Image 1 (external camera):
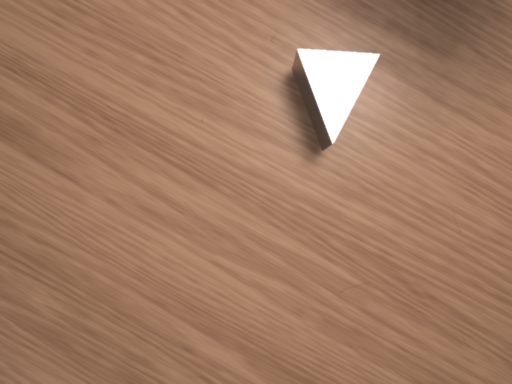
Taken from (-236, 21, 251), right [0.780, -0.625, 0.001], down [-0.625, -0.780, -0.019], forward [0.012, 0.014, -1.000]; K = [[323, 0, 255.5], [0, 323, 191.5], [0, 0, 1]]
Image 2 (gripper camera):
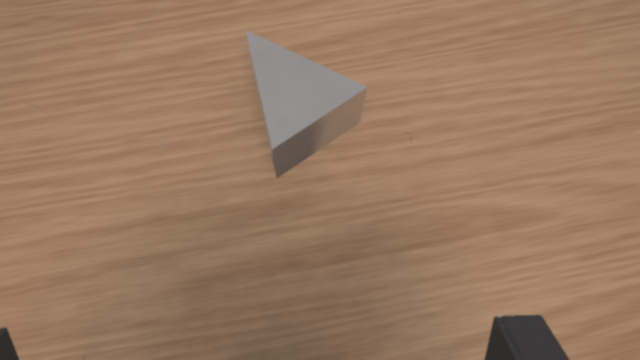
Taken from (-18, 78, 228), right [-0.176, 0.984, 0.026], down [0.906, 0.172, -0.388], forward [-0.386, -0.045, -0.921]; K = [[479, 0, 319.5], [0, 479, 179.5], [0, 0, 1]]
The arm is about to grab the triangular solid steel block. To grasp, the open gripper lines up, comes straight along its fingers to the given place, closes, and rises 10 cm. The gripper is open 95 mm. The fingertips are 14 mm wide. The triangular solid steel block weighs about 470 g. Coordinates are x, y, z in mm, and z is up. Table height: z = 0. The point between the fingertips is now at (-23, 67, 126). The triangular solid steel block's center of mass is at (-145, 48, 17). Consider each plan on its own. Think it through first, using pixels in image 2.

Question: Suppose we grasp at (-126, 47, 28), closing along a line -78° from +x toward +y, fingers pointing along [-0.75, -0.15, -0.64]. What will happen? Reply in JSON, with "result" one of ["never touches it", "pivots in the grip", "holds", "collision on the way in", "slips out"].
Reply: Open fingertips: (183, 126) and (384, 125)
Their height above the table: 28 mm
Way in: clear.
The fingers overlap it by 15 mm from their tips.
They meet a corner or a slope.
That's too steep for friction to hold.
Answer: {"result": "slips out"}

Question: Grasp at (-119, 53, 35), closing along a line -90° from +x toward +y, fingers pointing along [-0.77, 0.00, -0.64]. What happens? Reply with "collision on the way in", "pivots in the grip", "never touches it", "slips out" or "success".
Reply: Open fingertips: (192, 118) and (397, 152)
Their height above the table: 35 mm
Way in: clear.
The fingers overlap it by 5 mm from their tips.
They meet a corner or a slope.
That's too steep for friction to hold.
Answer: slips out
